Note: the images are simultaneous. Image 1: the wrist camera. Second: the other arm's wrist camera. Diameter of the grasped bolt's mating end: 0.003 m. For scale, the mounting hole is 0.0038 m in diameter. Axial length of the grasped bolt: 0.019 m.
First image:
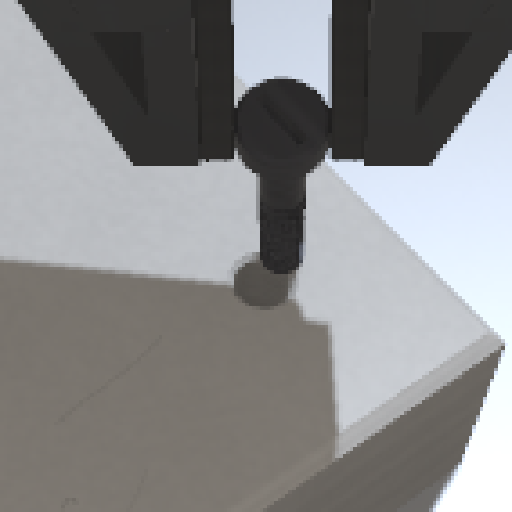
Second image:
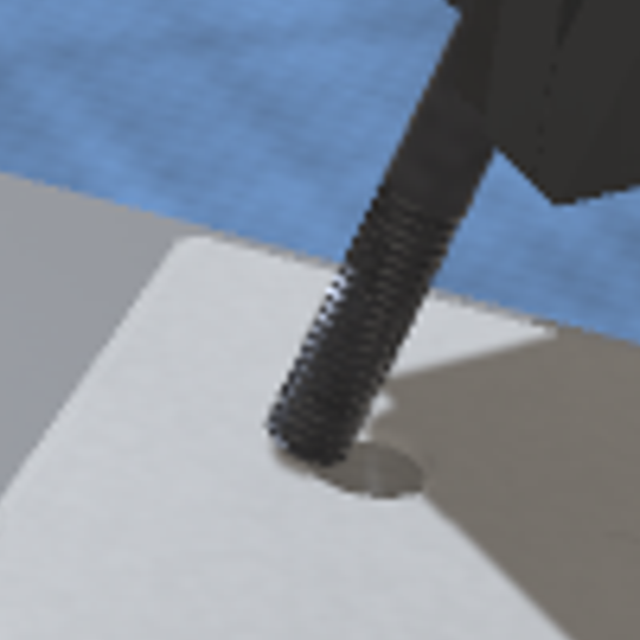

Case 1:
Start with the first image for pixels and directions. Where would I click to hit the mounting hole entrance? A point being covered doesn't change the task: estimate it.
(263, 280)
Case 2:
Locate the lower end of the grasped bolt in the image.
(282, 255)
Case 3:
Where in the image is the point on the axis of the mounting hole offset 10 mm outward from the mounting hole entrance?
(283, 187)
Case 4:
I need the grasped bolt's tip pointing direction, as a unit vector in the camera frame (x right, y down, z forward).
[0.00, 0.38, 0.93]
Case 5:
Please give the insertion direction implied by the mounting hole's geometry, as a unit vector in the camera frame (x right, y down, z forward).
[-0.13, 0.55, 0.83]
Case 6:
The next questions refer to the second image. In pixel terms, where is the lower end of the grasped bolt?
(305, 440)
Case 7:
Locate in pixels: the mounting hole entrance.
(369, 461)
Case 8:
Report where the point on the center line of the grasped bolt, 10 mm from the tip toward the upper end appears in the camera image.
(428, 187)
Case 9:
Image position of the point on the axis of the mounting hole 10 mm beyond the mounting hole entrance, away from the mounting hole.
(421, 192)
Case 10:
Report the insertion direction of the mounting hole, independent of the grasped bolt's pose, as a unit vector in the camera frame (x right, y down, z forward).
[-0.11, 0.80, 0.58]
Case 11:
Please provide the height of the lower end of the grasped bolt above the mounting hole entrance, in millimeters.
0.5 mm
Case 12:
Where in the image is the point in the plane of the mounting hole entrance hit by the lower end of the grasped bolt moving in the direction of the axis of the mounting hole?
(303, 453)
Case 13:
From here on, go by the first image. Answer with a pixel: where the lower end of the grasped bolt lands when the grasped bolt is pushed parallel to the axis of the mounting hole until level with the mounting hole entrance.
(281, 259)
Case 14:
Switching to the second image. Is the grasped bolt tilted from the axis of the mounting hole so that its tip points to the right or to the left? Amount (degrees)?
left, 14°
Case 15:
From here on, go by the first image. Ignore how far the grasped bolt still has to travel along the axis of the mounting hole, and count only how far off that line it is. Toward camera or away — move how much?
2.0 mm toward the camera.
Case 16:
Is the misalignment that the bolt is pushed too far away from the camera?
Yes
